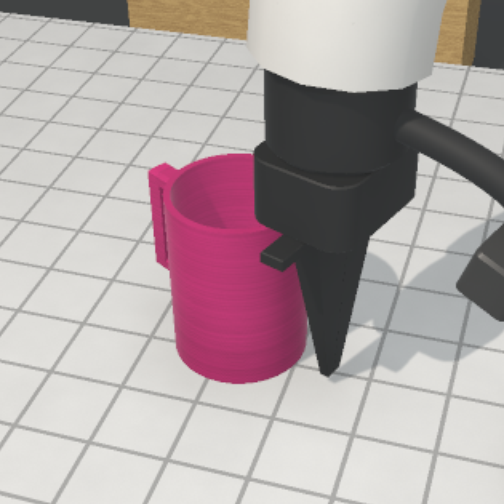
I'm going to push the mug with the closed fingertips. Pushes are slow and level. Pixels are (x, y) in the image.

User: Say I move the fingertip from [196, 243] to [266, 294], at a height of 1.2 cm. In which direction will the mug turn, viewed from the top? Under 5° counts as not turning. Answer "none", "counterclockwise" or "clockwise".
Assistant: clockwise
